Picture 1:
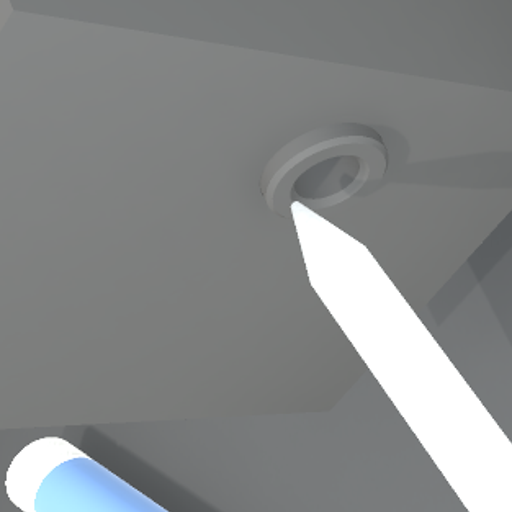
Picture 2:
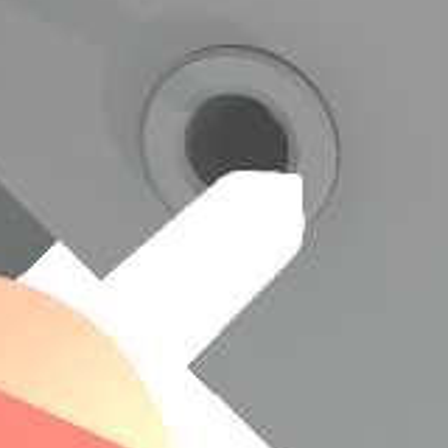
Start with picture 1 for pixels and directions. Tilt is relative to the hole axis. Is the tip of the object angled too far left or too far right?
Too far left
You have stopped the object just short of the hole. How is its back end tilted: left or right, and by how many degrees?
Right, 8.5°
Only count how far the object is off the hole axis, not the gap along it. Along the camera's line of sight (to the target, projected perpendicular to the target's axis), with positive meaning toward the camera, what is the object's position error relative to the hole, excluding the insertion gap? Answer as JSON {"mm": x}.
{"mm": 1}
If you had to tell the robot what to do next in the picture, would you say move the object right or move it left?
I'd say move it right.
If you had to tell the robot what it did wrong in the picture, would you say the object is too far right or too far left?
I'd say it's too far left.
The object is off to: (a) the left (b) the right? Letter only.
a
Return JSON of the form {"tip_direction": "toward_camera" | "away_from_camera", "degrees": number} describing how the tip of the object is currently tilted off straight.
{"tip_direction": "away_from_camera", "degrees": 7.0}
